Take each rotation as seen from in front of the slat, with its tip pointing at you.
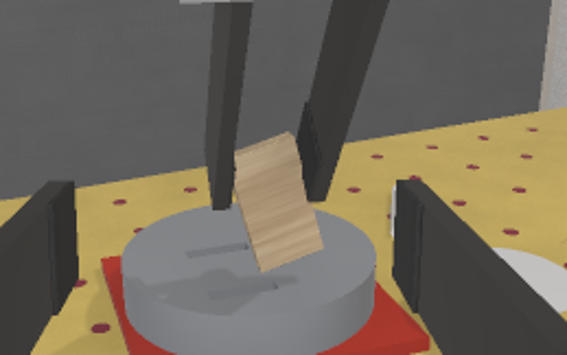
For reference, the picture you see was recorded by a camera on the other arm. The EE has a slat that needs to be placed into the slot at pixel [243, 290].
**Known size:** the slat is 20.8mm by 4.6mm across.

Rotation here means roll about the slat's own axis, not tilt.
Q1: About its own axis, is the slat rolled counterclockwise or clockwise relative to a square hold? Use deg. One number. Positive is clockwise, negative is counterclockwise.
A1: 6.5

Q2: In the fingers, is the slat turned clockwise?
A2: yes
